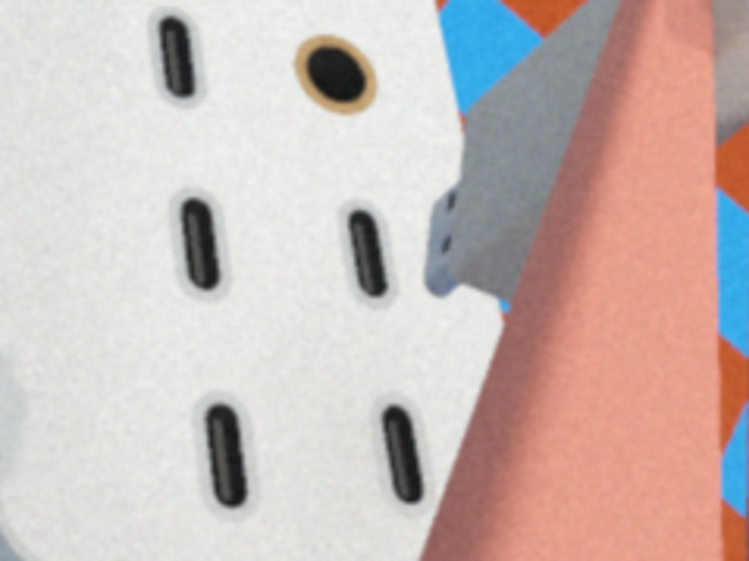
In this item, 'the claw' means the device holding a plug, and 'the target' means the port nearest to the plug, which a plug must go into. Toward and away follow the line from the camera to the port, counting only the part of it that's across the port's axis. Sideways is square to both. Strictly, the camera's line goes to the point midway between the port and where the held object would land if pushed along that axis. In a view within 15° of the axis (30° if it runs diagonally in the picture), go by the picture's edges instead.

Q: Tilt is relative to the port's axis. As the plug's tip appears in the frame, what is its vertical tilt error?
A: Tip tilted up
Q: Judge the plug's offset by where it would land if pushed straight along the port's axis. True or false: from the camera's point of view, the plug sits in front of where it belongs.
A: False
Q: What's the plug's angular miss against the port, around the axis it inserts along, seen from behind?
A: 17 degrees clockwise
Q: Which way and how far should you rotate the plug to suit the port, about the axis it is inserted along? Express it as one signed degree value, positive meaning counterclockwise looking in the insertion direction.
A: +17°
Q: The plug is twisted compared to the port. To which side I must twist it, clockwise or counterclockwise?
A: Counterclockwise
